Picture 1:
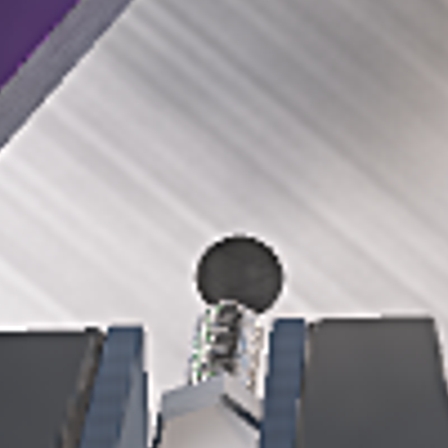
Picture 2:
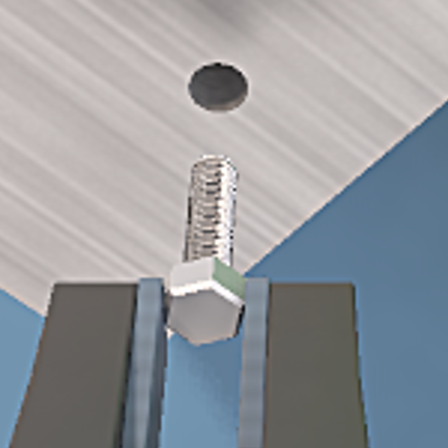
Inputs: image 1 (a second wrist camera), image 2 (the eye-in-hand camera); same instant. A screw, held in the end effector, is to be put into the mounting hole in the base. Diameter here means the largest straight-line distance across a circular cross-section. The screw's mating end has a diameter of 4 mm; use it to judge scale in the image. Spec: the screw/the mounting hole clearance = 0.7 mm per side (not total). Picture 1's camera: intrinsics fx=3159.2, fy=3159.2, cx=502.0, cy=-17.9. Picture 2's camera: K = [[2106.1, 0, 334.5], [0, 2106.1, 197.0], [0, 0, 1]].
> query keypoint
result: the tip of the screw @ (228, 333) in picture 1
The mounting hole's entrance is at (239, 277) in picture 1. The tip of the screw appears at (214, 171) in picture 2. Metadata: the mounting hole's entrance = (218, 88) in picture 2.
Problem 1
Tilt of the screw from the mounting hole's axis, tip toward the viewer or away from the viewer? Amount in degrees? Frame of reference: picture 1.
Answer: 0°
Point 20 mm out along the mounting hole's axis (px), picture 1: (220, 397)
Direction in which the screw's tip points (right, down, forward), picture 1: [-0.04, -0.23, 0.97]
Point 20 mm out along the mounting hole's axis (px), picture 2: (209, 225)
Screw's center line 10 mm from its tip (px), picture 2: (208, 244)
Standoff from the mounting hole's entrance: 0.0117 m
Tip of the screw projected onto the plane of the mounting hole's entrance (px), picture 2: (219, 94)
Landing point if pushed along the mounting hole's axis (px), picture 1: (238, 267)
